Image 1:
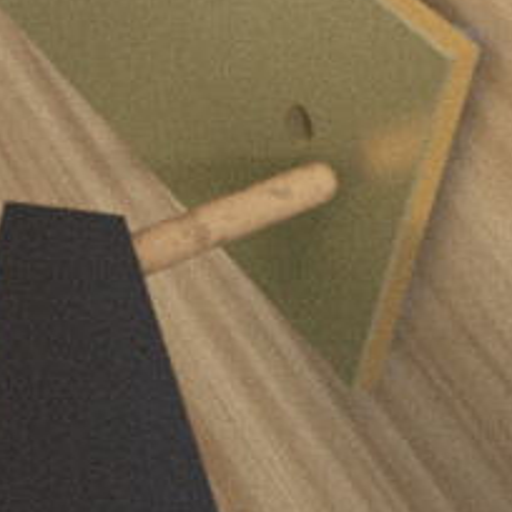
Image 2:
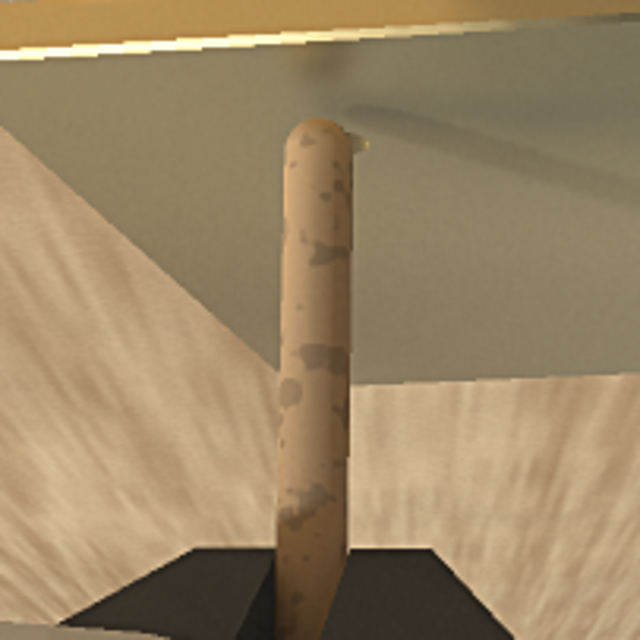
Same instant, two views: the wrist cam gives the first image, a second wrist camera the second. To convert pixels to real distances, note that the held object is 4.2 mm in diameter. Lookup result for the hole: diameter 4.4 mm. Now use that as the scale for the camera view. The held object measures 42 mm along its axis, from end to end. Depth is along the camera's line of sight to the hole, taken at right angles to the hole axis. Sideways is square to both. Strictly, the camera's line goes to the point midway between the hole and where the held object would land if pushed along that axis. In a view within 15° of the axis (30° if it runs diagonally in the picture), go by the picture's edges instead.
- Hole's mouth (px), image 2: (334, 143)
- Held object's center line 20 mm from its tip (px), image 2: (314, 435)
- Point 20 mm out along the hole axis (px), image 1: (141, 182)
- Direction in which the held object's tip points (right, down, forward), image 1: [0.85, -0.22, 0.48]
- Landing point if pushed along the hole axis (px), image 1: (341, 172)
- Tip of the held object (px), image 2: (320, 121)

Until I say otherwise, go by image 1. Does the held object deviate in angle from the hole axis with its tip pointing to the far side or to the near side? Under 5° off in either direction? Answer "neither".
neither

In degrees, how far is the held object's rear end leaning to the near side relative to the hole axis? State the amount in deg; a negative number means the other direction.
0.0
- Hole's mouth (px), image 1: (298, 123)
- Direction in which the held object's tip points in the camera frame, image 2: [-0.02, -0.98, 0.22]
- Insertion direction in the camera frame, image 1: [0.85, -0.22, 0.48]

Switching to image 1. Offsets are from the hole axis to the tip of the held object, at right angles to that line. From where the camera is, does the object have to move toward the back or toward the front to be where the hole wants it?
back
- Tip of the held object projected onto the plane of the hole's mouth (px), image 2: (320, 100)

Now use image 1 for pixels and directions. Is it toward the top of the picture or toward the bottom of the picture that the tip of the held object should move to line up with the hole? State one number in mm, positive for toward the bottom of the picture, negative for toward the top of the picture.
-6.2

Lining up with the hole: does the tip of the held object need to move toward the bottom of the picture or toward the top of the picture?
Up
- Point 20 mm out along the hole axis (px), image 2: (329, 440)
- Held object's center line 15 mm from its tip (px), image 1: (212, 224)
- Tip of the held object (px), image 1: (331, 177)
